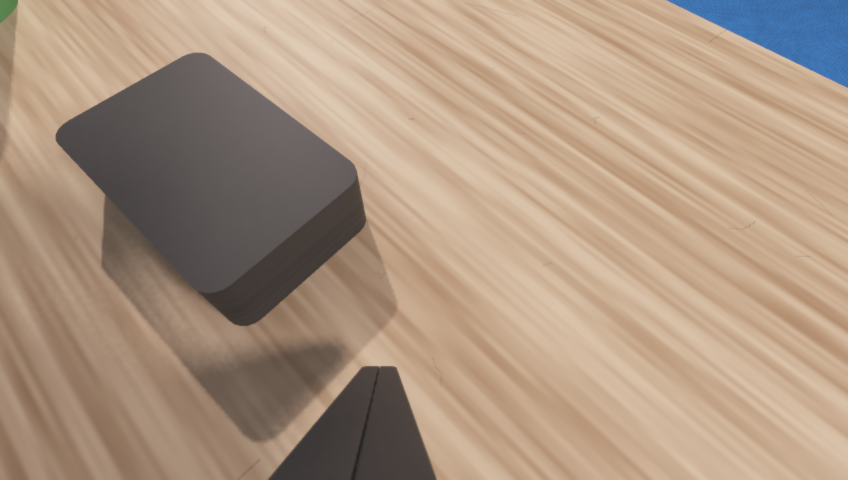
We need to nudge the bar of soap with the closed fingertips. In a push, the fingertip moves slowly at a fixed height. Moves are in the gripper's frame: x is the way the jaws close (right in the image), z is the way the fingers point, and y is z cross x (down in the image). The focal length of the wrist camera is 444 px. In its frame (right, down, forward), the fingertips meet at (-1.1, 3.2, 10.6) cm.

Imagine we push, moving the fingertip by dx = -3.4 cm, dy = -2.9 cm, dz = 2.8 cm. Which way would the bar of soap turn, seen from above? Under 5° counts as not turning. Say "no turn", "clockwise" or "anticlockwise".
no turn

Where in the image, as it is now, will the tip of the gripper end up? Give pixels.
(267, 229)

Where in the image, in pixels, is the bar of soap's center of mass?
(218, 177)

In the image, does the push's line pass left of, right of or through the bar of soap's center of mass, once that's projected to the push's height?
Through it

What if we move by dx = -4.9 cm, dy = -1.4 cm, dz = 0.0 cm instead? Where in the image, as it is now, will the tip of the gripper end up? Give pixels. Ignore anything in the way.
(166, 317)

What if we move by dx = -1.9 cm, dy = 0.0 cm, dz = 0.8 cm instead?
(307, 356)

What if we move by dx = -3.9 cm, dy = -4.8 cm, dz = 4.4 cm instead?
(263, 154)

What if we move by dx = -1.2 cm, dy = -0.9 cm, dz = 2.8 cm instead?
(349, 293)

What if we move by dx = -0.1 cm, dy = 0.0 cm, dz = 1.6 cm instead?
(382, 341)
